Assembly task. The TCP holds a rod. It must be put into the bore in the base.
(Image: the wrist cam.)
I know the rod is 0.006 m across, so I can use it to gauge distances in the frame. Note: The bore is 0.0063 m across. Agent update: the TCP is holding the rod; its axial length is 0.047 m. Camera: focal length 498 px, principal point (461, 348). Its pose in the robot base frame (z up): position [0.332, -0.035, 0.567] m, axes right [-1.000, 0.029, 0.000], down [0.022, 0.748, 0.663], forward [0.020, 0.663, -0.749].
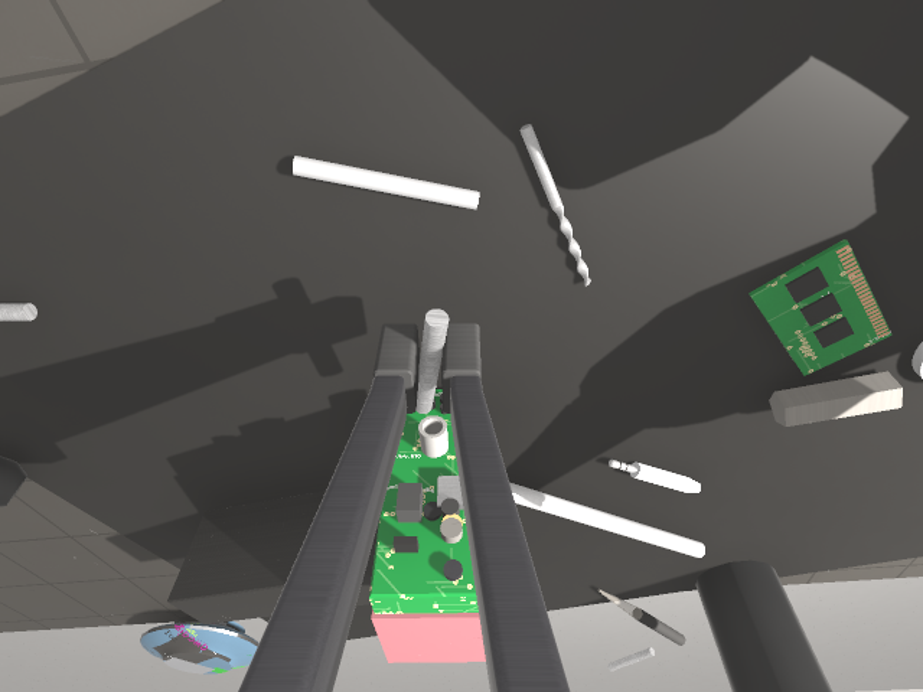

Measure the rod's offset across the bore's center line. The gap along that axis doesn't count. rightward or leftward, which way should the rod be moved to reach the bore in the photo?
rightward

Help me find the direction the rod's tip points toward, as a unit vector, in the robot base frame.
[0.17, 0.96, -0.24]

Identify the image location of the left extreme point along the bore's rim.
(423, 427)

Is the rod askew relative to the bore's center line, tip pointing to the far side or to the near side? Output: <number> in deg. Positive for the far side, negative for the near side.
15

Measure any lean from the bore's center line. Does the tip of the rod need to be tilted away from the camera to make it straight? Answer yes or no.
no

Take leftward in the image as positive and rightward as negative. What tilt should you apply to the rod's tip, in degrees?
-8°

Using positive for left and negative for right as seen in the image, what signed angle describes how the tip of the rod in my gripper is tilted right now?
8°

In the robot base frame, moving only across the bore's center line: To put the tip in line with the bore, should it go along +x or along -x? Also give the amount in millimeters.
-x, 2.3 mm

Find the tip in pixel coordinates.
(423, 405)

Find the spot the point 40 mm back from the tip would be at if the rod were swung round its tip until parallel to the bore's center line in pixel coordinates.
(411, 307)

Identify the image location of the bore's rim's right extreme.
(441, 425)

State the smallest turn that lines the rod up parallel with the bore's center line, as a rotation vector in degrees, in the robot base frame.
[14, 0, 10]

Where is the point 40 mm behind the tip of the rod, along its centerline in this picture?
(434, 334)

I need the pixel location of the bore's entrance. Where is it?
(432, 426)

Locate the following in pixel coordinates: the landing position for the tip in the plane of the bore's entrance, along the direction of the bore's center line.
(425, 429)

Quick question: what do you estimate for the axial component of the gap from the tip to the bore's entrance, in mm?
12.0 mm

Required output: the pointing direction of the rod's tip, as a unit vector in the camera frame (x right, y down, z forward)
[-0.14, 0.56, 0.82]

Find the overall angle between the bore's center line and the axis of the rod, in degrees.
17°
